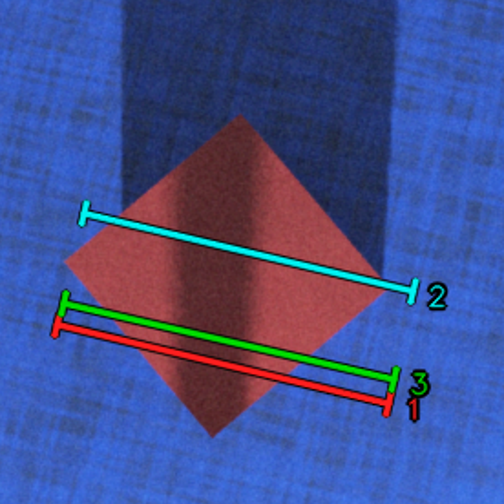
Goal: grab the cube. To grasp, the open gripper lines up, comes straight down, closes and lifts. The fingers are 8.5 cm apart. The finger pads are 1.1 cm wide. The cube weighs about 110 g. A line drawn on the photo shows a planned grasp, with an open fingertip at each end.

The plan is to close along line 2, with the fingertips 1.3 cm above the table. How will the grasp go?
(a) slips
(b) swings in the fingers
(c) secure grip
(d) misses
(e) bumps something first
c
